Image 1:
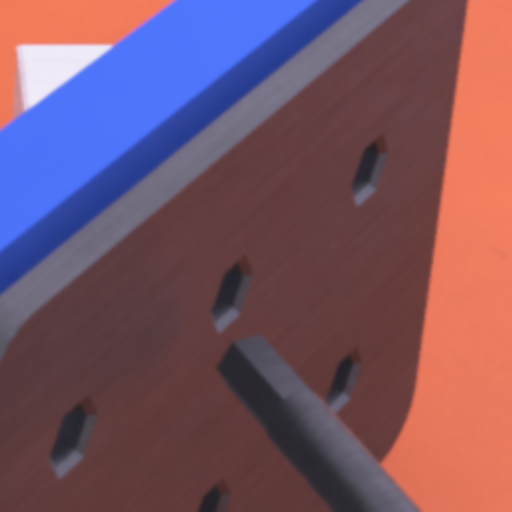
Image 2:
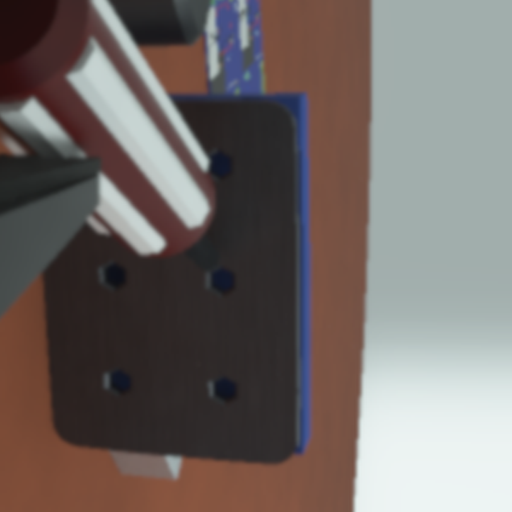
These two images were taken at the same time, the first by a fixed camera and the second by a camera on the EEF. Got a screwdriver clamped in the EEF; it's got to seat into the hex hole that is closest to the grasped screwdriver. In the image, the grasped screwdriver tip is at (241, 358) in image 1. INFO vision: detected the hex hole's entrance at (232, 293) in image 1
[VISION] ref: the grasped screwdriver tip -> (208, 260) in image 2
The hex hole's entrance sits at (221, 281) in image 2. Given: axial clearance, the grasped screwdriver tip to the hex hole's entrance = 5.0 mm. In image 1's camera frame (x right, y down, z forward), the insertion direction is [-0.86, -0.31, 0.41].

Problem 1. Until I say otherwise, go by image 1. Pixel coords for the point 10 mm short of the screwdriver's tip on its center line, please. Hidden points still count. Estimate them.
(294, 418)

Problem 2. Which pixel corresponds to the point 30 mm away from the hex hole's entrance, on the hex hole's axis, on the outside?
(510, 408)

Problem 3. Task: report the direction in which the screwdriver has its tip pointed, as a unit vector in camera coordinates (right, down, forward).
[-0.49, -0.46, 0.74]

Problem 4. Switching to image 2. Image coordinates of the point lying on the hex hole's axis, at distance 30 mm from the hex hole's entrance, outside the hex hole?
(187, 320)

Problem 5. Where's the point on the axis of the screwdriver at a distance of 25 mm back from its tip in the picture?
(181, 227)

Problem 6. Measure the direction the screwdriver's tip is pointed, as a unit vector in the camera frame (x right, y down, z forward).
[0.27, 0.45, 0.86]

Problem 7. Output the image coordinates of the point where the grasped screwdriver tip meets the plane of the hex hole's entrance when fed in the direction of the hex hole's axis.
(213, 254)

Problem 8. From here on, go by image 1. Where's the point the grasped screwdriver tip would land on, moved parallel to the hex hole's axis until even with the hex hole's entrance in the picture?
(196, 339)

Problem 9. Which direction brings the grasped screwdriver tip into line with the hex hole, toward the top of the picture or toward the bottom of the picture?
Up

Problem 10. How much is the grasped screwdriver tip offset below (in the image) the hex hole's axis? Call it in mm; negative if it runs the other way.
+5

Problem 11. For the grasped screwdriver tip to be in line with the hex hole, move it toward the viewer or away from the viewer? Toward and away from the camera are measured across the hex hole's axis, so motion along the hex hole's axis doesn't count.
Away

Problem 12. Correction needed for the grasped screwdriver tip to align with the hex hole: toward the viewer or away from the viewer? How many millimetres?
4 mm away

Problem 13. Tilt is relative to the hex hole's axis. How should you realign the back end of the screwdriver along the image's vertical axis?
Tilt it up

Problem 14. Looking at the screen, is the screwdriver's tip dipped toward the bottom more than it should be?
No

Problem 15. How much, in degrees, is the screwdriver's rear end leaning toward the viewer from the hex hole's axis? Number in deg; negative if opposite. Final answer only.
+24
